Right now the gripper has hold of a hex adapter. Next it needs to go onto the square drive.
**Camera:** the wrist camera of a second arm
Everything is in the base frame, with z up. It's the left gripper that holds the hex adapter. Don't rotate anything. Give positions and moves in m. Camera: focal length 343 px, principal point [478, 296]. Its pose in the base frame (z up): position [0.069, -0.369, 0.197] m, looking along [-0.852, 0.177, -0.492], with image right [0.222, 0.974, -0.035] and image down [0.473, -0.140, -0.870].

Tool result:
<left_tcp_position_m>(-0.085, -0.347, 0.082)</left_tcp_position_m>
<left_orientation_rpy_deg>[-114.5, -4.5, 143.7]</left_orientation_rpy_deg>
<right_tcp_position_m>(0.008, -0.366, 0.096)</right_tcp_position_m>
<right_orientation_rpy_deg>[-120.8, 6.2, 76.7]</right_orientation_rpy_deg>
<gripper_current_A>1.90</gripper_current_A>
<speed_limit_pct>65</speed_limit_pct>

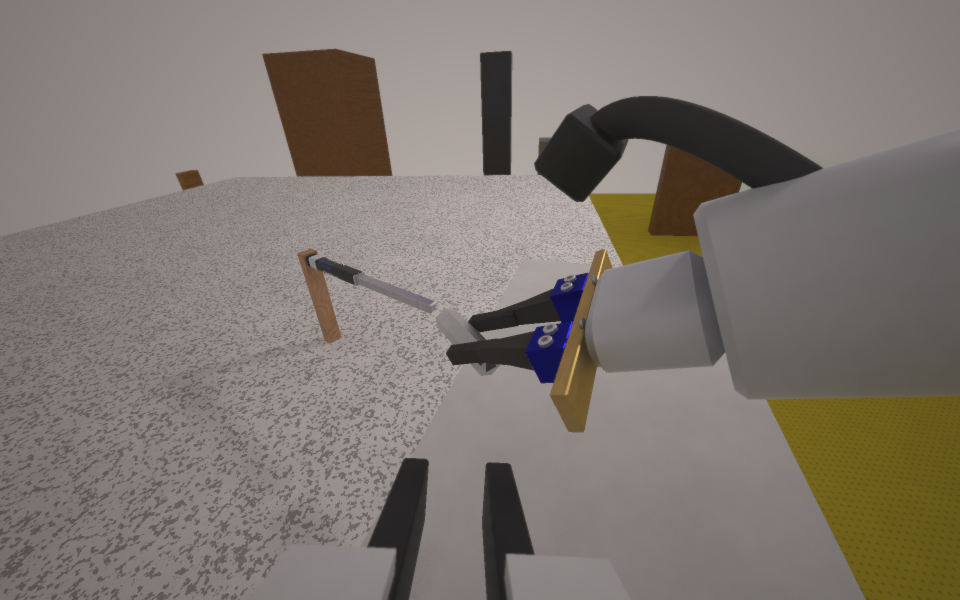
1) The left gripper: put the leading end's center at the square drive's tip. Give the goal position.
(-0.097, -0.353, 0.083)
